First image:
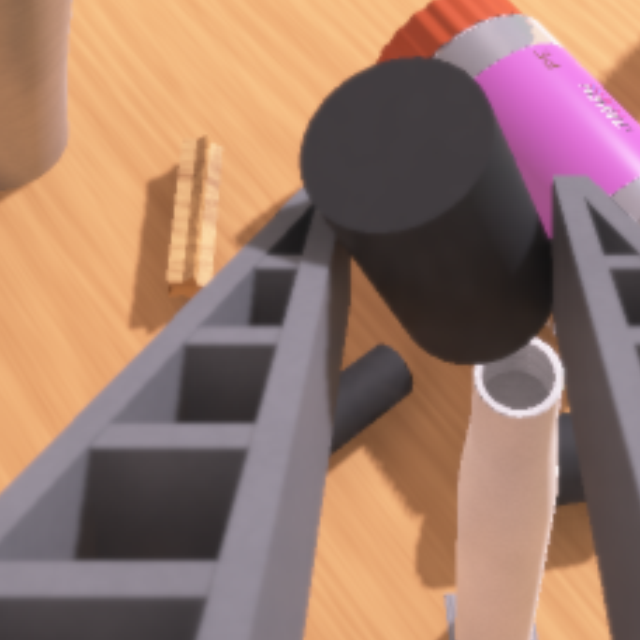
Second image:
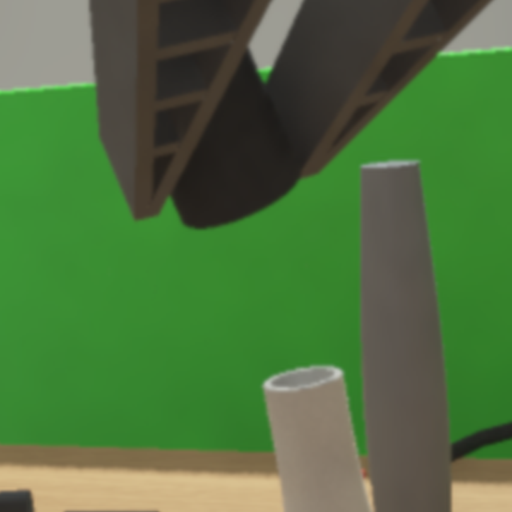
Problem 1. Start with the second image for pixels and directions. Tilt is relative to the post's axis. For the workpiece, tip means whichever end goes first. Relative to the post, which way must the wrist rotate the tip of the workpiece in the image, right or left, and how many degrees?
Left, 12 degrees
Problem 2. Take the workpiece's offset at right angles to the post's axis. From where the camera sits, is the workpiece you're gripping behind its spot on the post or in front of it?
In front
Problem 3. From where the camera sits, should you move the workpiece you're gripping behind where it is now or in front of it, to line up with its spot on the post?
Behind
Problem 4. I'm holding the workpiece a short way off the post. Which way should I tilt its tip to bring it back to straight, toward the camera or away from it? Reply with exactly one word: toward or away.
toward
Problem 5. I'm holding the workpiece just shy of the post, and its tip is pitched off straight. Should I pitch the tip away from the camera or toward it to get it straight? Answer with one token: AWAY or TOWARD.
TOWARD
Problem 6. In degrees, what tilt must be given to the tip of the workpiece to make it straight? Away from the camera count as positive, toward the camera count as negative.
-10°
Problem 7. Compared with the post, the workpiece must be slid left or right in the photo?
Right
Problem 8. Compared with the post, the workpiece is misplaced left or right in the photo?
Left
